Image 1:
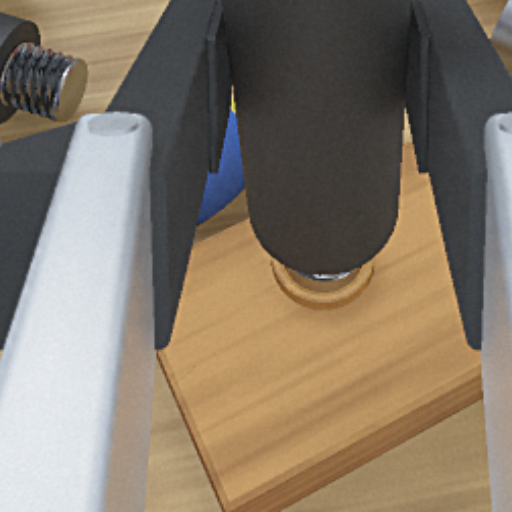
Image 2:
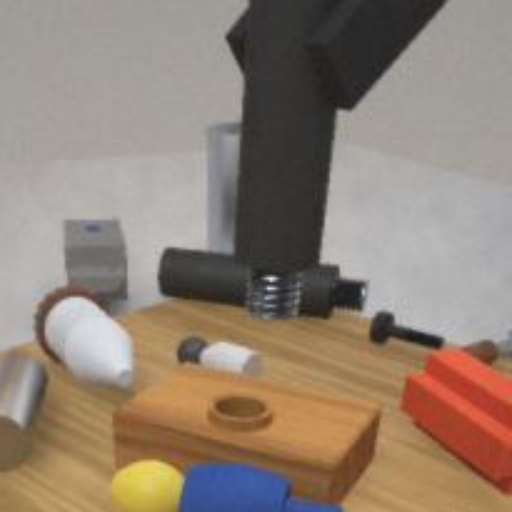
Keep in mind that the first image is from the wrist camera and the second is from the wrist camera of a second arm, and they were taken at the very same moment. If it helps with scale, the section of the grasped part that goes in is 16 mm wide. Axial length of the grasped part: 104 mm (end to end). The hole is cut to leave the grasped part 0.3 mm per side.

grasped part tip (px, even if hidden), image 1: (324, 241)
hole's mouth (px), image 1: (323, 250)
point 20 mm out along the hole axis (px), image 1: (322, 207)
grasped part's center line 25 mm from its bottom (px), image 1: (322, 177)
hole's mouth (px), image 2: (240, 405)
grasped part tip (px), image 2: (271, 313)
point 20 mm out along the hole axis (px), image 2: (244, 343)
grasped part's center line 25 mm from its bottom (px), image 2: (279, 224)
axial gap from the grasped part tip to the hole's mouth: 27.3 mm
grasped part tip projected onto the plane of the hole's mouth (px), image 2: (264, 397)
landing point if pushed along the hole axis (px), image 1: (324, 299)
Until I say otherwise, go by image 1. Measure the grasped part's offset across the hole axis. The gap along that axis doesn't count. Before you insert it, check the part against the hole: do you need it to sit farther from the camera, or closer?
Farther
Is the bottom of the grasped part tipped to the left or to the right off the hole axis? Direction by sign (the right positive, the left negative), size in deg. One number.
1
